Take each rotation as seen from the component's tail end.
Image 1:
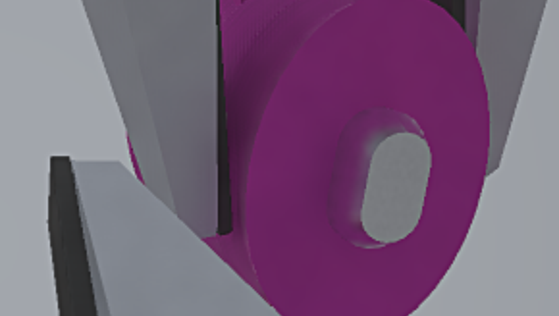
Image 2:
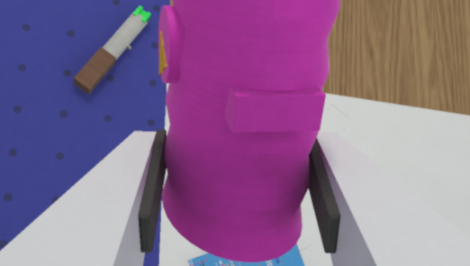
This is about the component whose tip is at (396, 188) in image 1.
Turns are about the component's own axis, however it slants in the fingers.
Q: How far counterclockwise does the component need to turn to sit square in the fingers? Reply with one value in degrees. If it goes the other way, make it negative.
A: -13
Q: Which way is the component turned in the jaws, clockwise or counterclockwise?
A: Counterclockwise
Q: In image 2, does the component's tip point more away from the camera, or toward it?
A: Away
